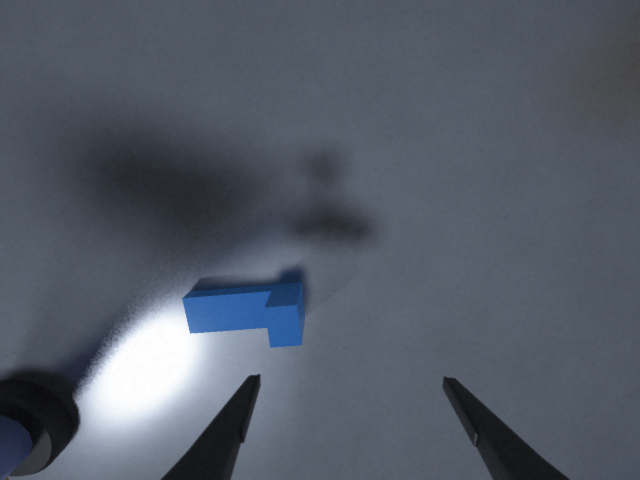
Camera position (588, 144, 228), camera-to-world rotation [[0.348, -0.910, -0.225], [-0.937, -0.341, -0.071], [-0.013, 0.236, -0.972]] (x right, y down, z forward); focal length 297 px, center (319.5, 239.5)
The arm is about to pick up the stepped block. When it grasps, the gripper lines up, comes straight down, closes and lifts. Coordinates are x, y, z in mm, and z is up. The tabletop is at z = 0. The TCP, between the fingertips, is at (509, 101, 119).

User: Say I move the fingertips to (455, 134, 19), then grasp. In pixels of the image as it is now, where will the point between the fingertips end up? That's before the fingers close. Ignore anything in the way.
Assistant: (276, 334)

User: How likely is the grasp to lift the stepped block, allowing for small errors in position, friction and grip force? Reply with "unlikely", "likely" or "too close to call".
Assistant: unlikely

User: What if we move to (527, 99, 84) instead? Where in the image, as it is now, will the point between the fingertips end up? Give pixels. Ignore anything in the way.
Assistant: (362, 308)

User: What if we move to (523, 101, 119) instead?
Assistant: (364, 352)

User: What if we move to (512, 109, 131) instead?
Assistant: (339, 389)

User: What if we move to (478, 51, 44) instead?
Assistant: (391, 363)

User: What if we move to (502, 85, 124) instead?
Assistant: (382, 414)

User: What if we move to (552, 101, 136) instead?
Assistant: (403, 314)

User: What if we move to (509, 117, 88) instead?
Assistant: (317, 330)

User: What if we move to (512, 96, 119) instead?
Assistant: (365, 378)
